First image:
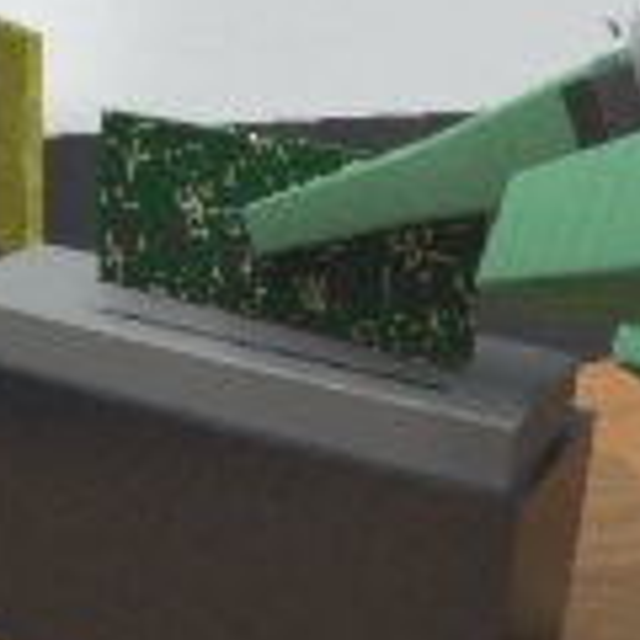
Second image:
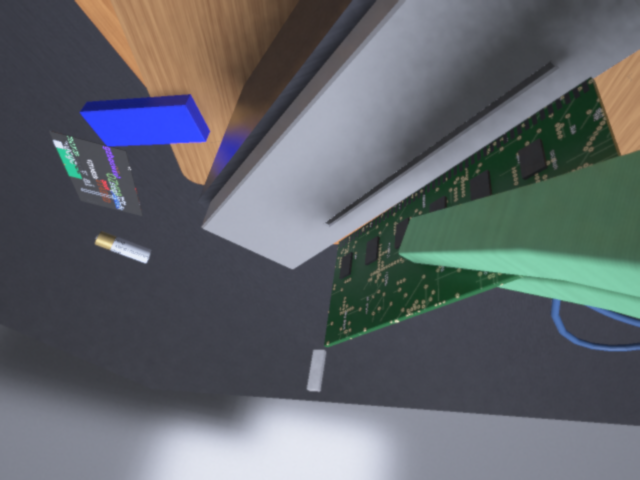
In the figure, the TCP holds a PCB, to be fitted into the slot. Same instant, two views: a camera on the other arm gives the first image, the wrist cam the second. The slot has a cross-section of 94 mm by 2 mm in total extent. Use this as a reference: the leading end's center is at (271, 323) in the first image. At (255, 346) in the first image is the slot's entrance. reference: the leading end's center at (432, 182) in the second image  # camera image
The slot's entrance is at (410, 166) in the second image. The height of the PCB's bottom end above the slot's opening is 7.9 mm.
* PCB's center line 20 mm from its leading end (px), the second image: (432, 236)
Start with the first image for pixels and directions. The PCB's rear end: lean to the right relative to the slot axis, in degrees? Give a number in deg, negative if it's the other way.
+1
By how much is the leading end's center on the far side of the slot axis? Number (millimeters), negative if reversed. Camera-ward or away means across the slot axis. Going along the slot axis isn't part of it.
-6.2
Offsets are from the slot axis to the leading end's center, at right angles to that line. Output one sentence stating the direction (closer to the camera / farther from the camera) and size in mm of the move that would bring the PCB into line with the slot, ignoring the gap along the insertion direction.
Move it 6.2 mm farther from the camera.
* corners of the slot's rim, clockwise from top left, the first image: (92, 309), (97, 307), (440, 386), (437, 389)
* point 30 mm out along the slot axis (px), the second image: (406, 245)
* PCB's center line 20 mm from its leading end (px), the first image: (277, 236)
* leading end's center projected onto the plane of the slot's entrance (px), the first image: (270, 356)
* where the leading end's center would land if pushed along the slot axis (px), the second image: (432, 162)
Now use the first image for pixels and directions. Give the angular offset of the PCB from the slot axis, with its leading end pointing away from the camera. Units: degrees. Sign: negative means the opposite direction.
+1
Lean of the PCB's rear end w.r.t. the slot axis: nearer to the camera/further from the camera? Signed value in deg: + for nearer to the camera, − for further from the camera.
+1
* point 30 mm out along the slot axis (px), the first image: (260, 219)
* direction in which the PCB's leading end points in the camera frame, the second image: [0.14, -0.82, 0.55]
